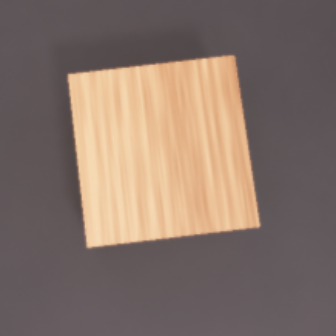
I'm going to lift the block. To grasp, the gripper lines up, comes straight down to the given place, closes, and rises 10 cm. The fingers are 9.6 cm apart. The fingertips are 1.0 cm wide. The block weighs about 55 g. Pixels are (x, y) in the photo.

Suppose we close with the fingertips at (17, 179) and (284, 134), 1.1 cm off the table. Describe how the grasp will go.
It's held firmly, and lifts cleanly.
